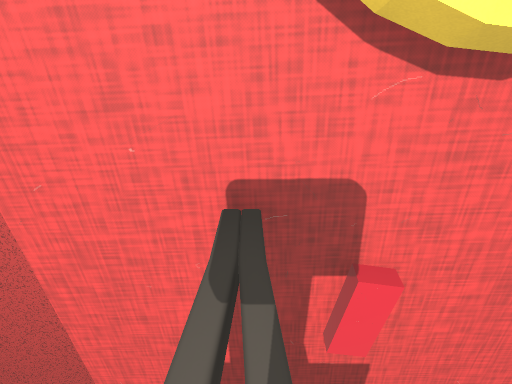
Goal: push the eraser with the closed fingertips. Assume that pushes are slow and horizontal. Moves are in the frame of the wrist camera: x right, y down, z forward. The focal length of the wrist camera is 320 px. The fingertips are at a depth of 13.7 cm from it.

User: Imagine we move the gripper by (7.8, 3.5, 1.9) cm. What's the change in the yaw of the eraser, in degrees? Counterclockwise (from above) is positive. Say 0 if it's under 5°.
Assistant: -55

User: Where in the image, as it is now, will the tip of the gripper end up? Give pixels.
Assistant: (404, 290)

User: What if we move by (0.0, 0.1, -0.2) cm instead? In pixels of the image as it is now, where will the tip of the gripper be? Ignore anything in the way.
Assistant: (241, 226)
